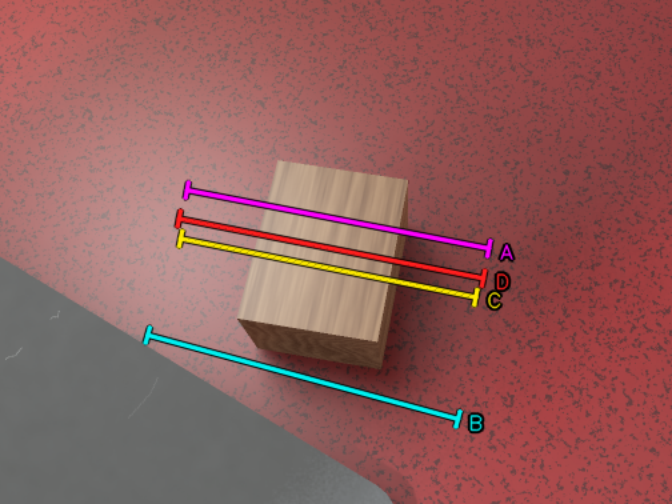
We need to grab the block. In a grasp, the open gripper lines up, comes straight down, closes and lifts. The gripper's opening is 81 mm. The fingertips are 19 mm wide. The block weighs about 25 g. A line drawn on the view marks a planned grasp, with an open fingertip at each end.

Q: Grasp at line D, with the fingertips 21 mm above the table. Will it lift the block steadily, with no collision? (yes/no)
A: yes
